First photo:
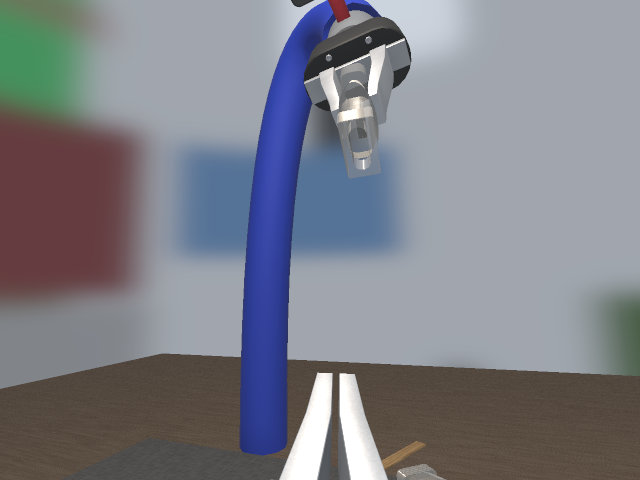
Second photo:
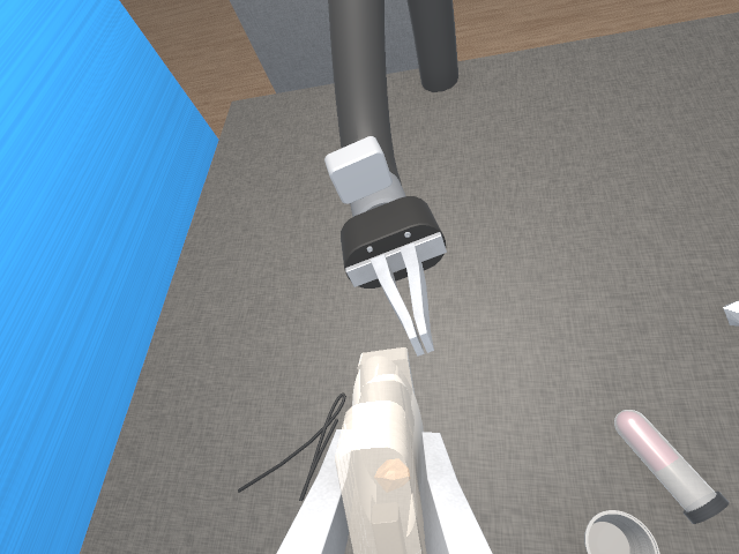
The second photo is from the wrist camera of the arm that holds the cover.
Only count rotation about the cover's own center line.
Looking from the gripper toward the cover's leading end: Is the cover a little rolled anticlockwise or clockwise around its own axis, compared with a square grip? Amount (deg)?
10.1° anticlockwise

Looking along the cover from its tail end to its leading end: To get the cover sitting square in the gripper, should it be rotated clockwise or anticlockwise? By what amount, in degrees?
10.1° clockwise

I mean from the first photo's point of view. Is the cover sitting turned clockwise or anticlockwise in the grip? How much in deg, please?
10.1° clockwise

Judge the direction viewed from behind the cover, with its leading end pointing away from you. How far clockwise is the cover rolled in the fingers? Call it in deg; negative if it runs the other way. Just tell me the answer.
-10.1
